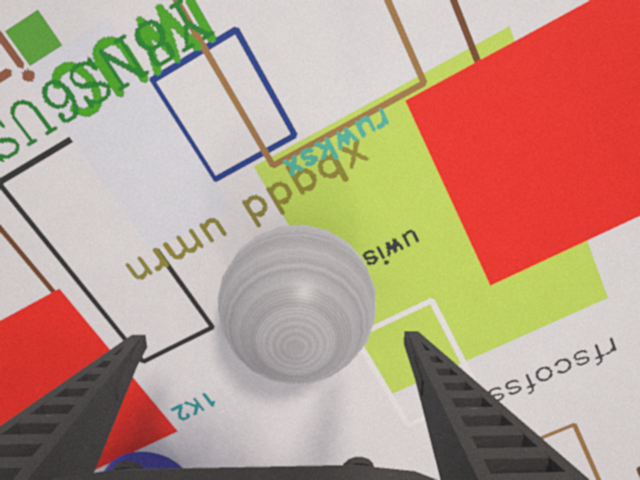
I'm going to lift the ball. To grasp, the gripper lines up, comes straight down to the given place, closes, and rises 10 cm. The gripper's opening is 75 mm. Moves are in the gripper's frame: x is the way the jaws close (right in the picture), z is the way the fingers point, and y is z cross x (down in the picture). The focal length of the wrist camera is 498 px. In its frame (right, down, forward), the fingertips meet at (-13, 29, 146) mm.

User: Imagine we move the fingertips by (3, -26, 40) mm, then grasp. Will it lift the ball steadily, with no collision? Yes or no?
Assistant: No

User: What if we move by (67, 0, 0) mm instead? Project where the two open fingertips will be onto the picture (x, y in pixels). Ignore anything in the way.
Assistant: (376, 337) and (627, 334)

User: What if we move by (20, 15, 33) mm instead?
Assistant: (233, 324) and (438, 321)
